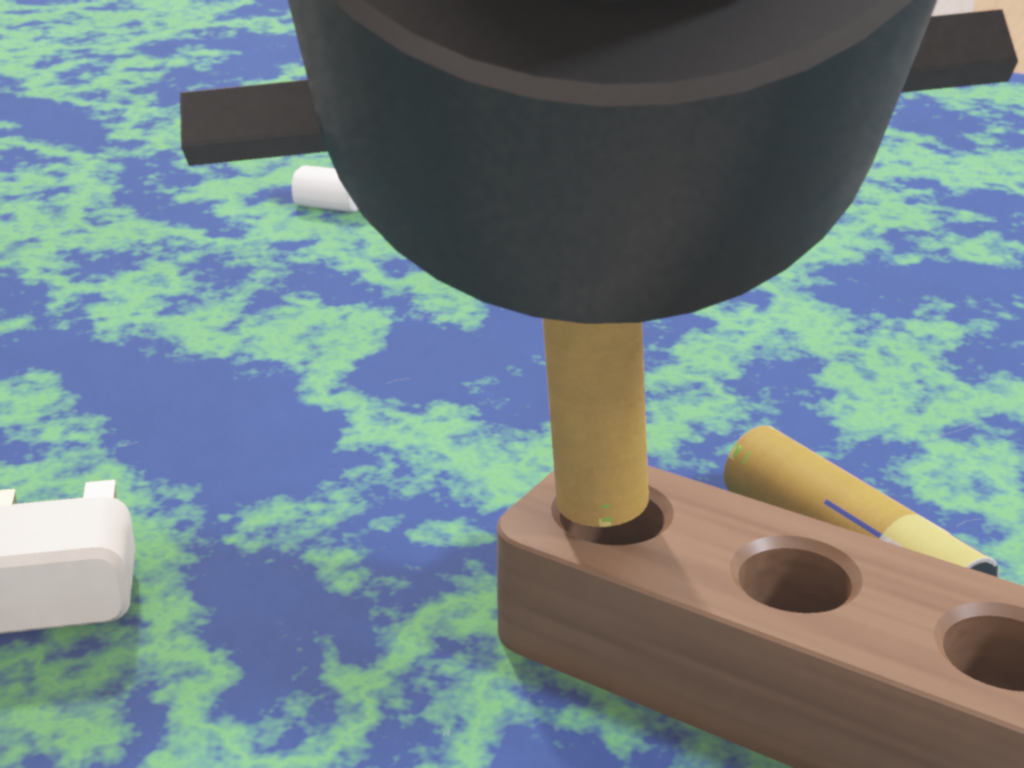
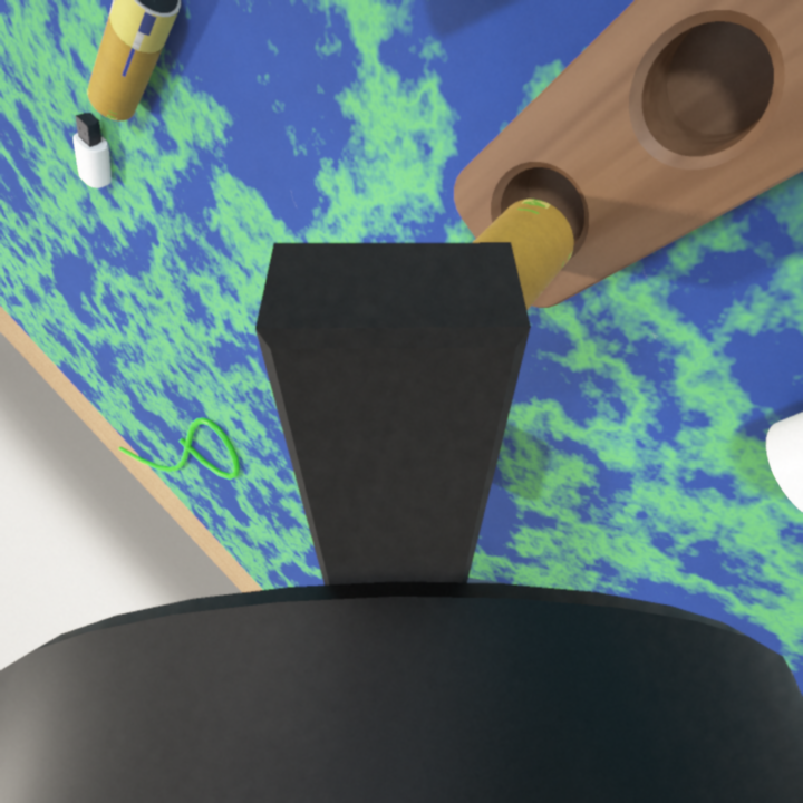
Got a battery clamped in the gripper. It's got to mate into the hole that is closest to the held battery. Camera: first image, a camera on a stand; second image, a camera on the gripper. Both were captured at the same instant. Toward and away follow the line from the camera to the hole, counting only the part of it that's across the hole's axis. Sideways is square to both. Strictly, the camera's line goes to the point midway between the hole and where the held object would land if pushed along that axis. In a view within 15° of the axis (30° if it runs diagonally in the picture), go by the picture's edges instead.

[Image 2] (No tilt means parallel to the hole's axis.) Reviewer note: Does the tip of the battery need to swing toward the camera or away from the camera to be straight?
The tip needs to swing 3° away from the camera.
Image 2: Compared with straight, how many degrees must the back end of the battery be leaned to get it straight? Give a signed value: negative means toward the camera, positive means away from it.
-3°
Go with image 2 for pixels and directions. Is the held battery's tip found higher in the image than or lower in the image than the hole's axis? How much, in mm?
lower, 3.3 mm
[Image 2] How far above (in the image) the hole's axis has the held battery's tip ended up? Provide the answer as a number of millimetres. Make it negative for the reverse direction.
-3.3
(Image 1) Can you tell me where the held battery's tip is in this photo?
(602, 500)
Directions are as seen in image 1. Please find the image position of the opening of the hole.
(612, 510)
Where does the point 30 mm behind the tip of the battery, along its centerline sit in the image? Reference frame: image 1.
(595, 370)
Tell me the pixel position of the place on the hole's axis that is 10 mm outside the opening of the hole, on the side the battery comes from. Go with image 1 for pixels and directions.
(614, 467)
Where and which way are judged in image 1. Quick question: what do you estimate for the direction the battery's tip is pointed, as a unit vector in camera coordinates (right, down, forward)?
[0.08, 0.86, 0.51]
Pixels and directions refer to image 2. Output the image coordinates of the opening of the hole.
(537, 217)
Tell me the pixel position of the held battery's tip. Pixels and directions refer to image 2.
(536, 237)
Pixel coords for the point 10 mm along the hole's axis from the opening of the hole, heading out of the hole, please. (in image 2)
(516, 234)
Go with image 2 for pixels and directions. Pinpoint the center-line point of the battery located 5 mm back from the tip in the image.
(526, 247)
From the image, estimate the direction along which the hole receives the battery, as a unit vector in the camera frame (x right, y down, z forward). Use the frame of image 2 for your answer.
[0.59, -0.57, 0.57]
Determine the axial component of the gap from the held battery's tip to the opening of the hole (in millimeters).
4.0 mm
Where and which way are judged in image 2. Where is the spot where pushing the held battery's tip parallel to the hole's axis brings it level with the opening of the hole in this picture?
(543, 230)
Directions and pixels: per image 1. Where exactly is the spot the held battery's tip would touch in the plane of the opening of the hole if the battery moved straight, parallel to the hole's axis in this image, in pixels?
(601, 517)
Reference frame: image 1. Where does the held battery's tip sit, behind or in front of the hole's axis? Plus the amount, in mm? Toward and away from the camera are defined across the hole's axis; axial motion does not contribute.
in front, 2.7 mm
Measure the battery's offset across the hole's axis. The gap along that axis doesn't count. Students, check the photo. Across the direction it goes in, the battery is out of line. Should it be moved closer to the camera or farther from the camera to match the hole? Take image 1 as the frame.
Farther
